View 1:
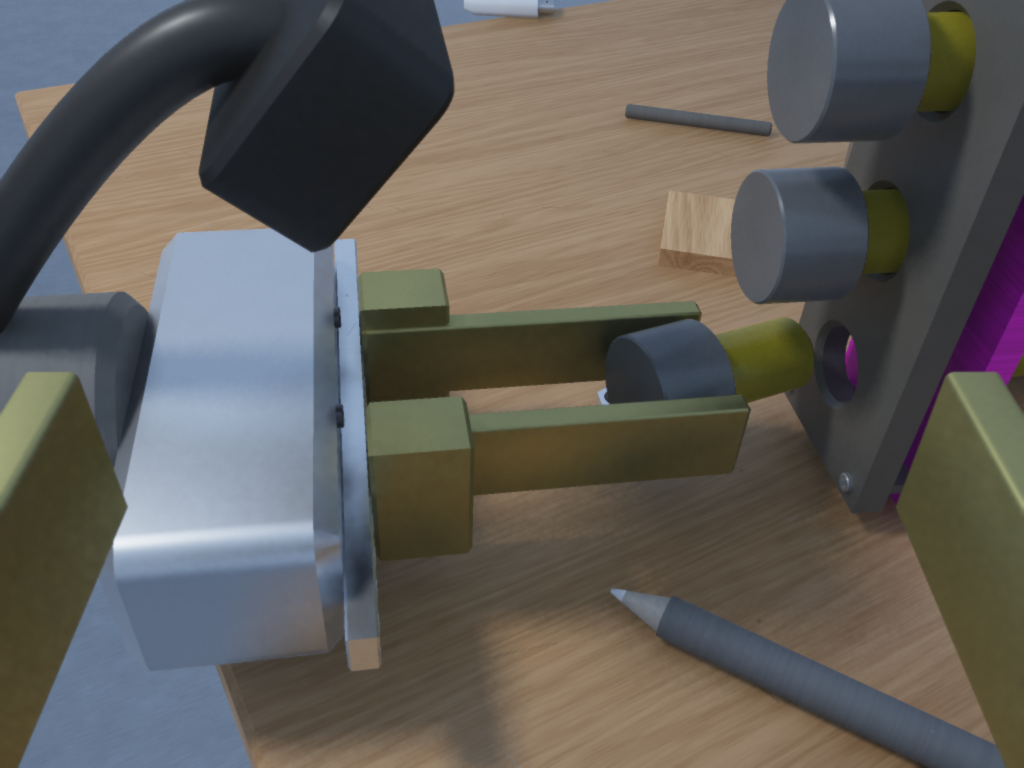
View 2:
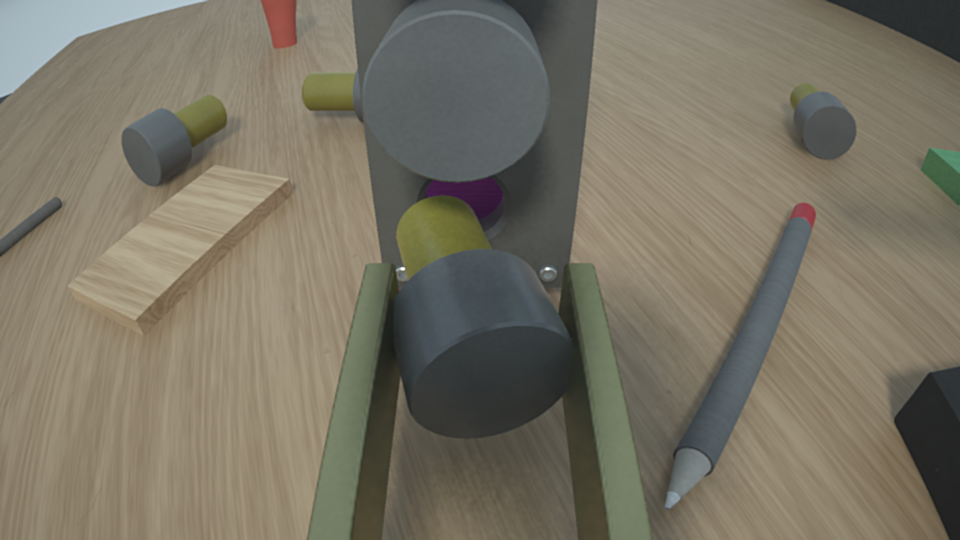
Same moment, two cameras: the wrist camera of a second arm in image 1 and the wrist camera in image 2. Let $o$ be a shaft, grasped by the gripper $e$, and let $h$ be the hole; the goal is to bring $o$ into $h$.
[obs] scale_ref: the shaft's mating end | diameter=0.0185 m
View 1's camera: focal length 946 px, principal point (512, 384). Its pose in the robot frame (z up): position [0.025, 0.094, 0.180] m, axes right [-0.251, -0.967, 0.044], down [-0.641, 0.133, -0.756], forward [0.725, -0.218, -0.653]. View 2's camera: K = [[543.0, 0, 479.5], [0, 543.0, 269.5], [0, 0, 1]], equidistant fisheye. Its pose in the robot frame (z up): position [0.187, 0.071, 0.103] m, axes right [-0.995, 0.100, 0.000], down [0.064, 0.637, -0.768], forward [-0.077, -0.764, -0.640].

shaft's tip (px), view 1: (794, 351)
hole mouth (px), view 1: (834, 364)
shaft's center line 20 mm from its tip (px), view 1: (729, 369)
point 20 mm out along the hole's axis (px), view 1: (759, 370)
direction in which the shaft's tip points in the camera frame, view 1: [0.91, -0.24, 0.34]
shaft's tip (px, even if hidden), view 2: (435, 227)
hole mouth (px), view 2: (464, 207)
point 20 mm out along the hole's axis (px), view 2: (461, 259)
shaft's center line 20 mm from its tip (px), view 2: (456, 283)
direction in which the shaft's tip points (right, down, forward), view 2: [-0.27, -0.61, 0.74]
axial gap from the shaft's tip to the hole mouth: 8.3 mm
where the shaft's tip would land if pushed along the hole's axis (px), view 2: (438, 207)
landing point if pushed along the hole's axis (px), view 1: (825, 349)

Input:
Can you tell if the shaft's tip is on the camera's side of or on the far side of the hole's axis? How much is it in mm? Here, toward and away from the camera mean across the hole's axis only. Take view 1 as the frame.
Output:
4.6 mm to the far side

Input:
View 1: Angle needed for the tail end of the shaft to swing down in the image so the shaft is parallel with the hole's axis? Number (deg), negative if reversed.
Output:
-10

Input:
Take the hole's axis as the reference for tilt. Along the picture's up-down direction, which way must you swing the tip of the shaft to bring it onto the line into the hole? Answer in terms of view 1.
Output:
Downward

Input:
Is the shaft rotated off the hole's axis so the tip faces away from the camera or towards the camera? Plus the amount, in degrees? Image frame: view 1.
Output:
12° away

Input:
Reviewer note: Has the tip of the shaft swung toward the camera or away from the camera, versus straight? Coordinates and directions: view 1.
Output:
The tip has swung 12° away from the camera.
